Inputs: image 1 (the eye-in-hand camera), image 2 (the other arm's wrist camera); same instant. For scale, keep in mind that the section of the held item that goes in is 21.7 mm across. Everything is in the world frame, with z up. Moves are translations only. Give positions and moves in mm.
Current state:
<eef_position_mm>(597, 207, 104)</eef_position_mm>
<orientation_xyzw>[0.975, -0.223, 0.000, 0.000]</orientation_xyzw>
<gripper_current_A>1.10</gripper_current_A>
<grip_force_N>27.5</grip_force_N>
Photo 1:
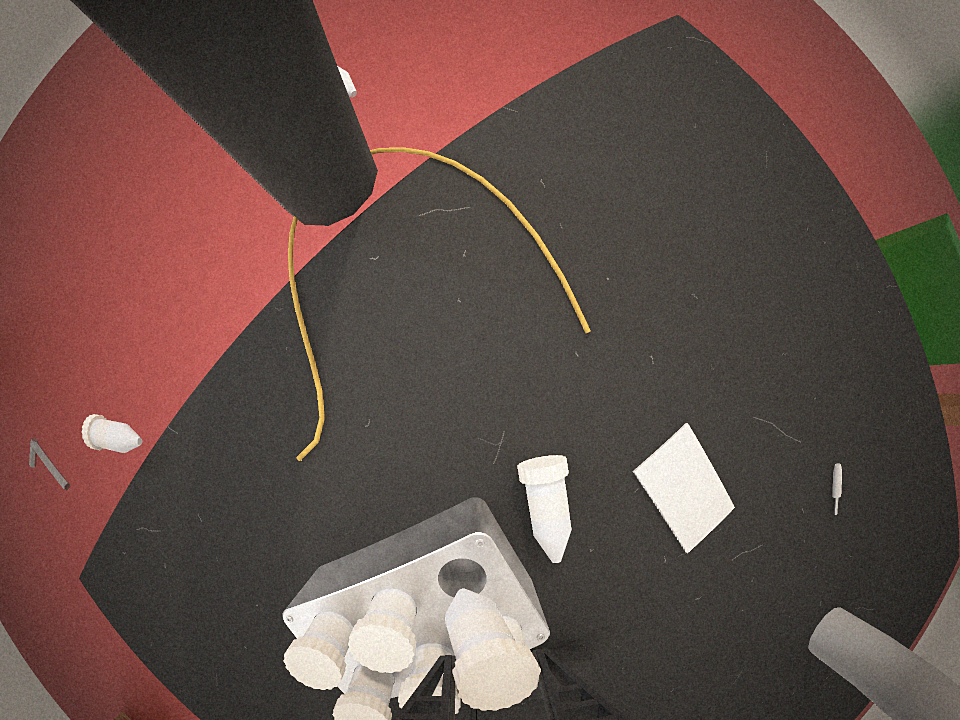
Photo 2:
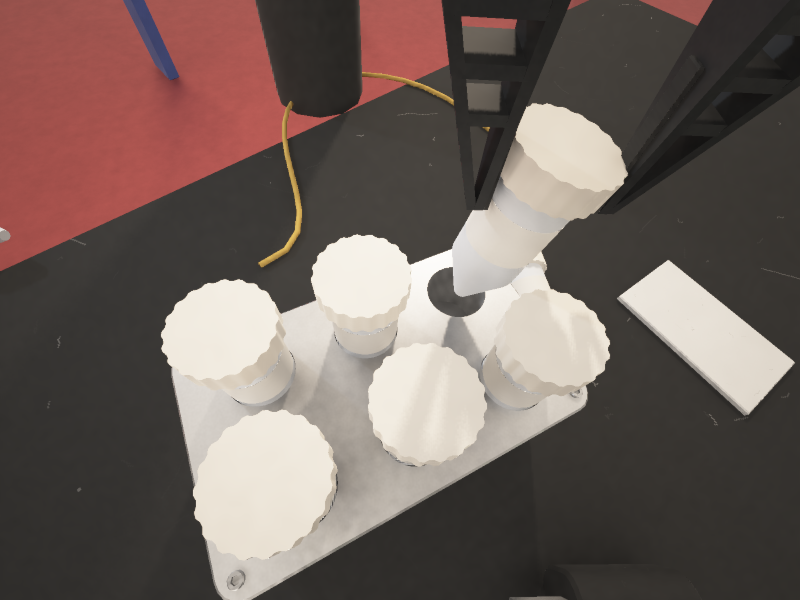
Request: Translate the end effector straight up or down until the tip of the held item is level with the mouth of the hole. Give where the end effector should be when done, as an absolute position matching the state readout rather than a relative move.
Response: (597, 207, 97)
